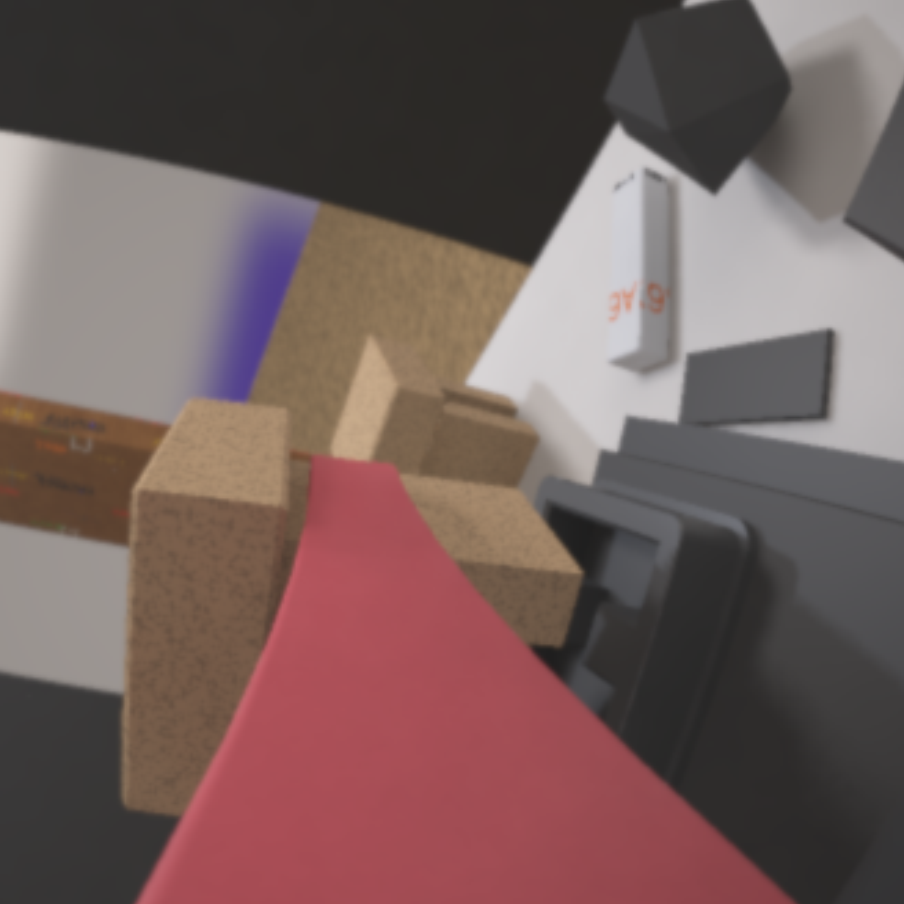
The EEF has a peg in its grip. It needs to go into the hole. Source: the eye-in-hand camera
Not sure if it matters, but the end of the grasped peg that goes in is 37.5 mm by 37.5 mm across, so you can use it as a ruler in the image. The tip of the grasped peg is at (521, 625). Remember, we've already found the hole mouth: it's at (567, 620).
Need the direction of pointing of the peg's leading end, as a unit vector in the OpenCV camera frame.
[0.99, 0.12, 0.04]
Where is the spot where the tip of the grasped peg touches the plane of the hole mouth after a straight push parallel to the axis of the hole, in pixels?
(585, 635)
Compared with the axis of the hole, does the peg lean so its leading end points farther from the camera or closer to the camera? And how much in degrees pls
Closer, 11°
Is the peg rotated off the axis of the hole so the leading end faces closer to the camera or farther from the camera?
Closer
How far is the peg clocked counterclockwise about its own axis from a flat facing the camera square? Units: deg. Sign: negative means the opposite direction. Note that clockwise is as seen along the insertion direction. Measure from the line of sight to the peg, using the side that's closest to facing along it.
-27
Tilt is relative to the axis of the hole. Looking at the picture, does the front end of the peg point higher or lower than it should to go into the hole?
higher
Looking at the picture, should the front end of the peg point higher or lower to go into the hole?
lower
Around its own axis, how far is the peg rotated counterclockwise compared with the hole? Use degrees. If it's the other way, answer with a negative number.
-12
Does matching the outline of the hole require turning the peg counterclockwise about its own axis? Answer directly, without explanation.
Yes
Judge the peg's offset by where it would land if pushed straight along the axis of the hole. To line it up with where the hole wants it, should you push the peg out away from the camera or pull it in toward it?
Push out
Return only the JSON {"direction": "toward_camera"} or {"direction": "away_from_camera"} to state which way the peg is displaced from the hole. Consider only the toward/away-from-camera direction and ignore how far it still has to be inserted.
{"direction": "toward_camera"}
